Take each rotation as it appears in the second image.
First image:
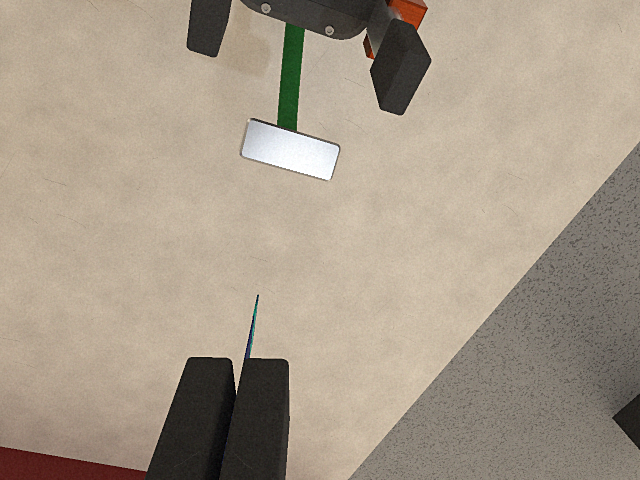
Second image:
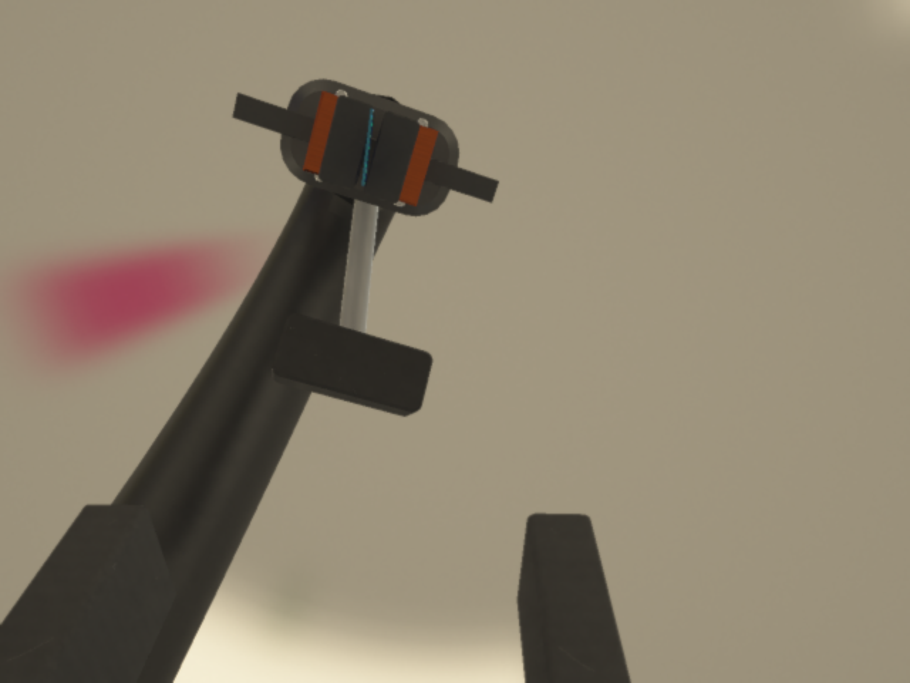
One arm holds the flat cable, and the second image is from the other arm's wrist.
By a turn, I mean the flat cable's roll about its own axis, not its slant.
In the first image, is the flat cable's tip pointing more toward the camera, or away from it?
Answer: away

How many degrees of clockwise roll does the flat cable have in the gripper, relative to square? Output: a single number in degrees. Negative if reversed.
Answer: -8

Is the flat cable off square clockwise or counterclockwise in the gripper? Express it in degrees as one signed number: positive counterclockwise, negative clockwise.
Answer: 8
